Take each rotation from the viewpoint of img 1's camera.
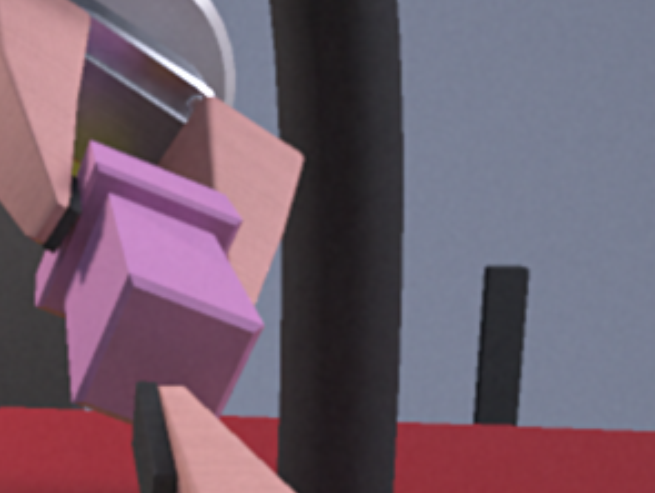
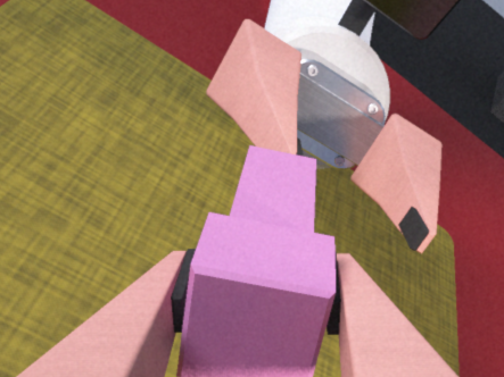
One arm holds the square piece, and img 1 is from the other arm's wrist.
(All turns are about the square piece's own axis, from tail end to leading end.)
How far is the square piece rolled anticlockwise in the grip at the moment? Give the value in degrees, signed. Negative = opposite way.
10
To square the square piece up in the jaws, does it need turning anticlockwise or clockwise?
clockwise
